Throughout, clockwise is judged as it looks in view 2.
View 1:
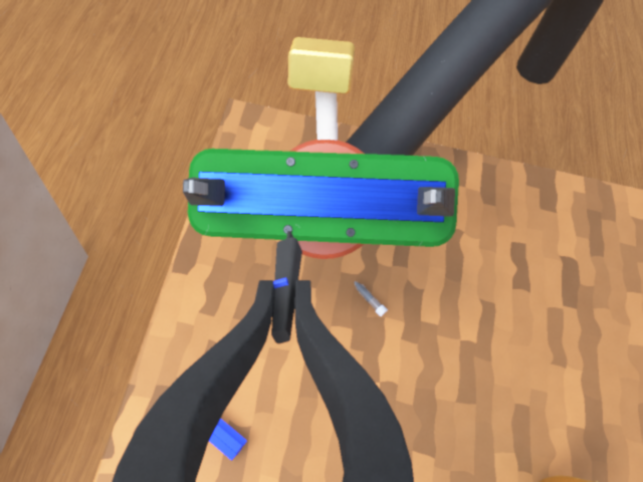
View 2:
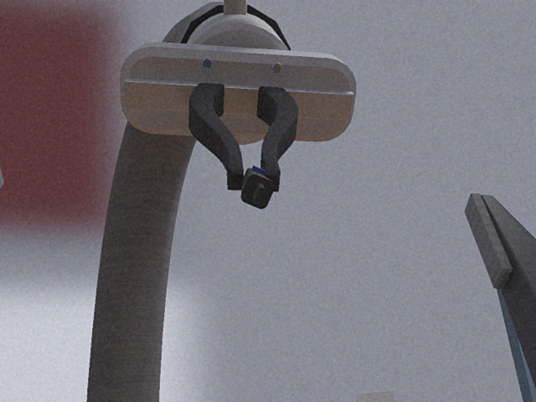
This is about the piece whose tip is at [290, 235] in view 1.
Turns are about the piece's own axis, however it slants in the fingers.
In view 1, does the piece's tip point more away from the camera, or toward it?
away

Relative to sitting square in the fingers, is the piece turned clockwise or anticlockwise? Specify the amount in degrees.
21 degrees clockwise

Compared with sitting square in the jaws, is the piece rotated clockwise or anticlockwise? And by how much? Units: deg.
21 degrees clockwise
